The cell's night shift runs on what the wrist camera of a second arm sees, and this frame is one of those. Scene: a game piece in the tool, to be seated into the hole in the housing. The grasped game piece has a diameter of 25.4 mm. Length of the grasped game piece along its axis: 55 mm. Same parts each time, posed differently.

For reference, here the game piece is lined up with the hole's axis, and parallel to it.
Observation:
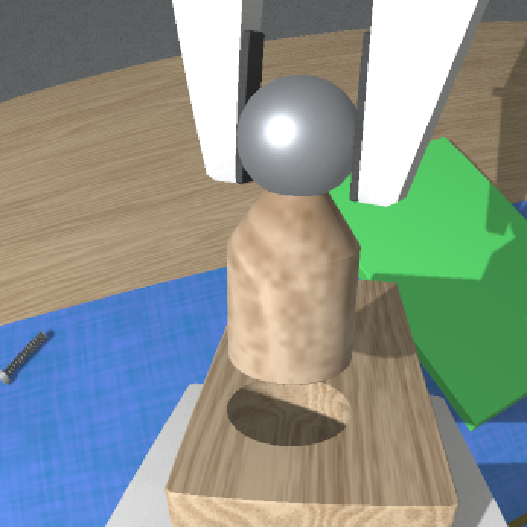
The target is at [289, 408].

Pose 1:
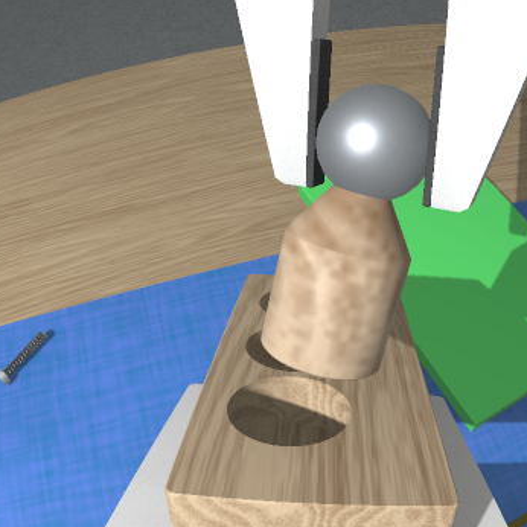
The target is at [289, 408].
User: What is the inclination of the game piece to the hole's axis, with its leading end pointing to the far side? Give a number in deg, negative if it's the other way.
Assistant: -5
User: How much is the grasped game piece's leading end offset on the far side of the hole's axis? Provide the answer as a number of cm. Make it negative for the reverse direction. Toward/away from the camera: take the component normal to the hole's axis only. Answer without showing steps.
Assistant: 0.1

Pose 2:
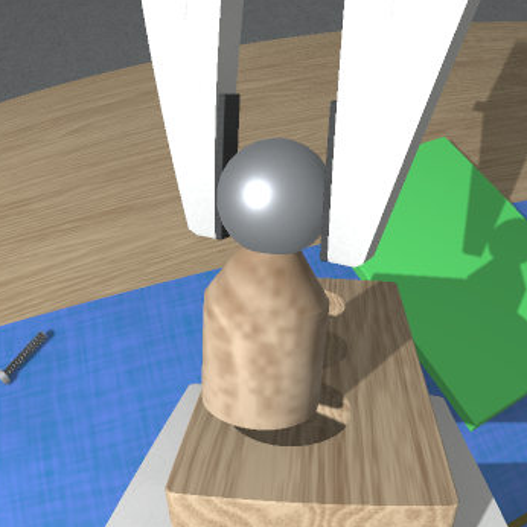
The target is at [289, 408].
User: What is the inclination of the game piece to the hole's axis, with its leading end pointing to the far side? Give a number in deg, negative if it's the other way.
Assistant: -4
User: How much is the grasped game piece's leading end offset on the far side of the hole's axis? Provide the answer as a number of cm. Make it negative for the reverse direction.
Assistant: 0.1

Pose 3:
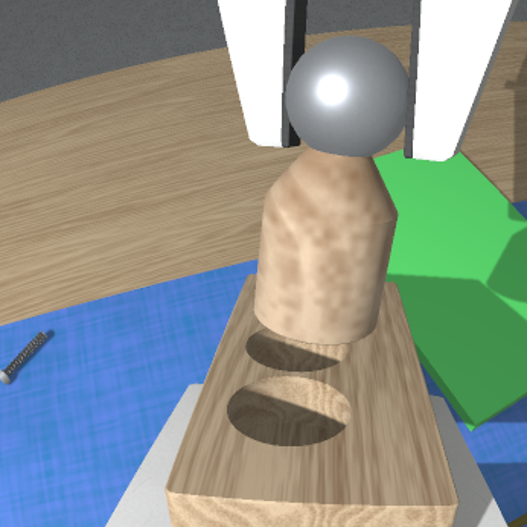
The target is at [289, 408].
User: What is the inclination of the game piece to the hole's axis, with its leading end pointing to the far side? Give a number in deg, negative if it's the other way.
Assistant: 3
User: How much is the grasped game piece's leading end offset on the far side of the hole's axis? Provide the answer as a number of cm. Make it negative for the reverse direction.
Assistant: 0.3

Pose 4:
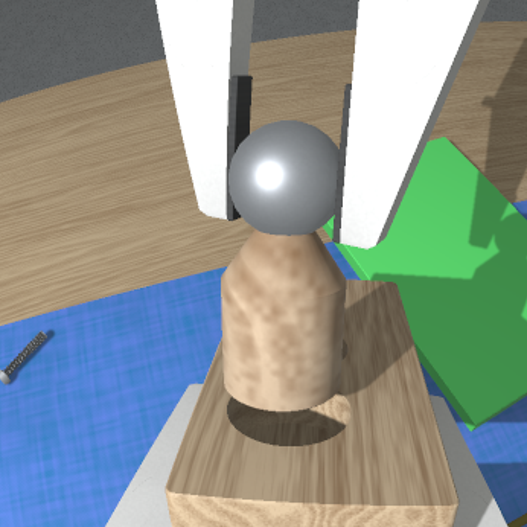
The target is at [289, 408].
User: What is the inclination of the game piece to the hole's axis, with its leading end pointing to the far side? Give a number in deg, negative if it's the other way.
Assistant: -2
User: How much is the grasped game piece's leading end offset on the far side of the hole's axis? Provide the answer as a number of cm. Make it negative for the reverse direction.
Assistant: 0.3

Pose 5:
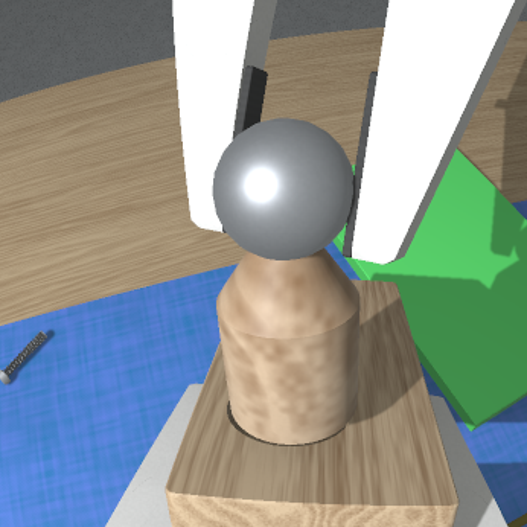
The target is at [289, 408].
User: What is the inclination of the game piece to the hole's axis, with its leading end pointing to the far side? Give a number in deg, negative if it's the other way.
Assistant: 8
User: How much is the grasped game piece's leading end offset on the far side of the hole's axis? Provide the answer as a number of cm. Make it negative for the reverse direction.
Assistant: -0.7

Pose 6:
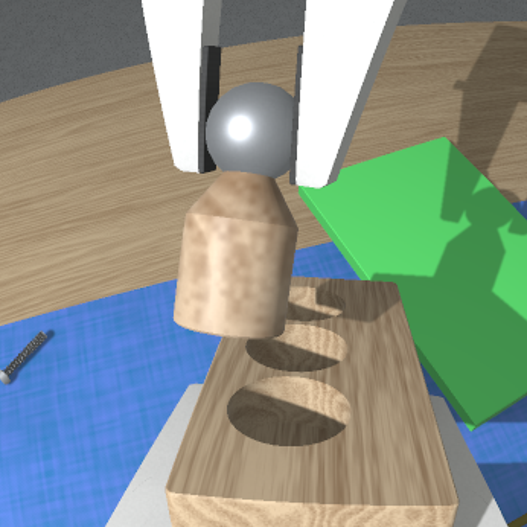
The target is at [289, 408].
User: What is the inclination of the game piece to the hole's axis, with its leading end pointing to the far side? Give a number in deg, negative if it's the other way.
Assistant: -16
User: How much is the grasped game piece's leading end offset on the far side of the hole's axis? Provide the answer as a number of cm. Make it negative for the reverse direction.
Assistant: 1.3

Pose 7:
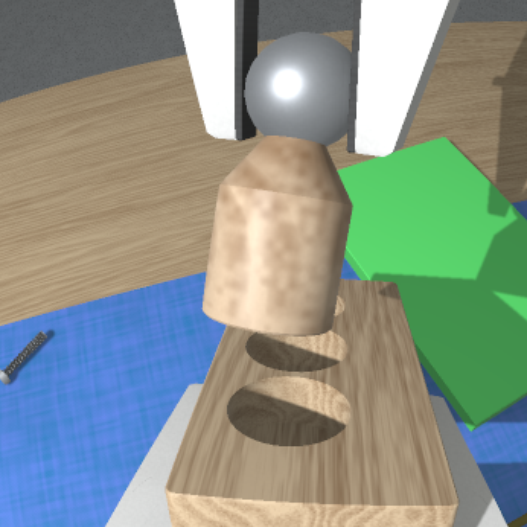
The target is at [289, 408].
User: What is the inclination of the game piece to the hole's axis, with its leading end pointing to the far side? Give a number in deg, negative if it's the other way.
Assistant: -13
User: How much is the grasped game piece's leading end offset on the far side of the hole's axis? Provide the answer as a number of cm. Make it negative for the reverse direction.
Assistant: -0.3
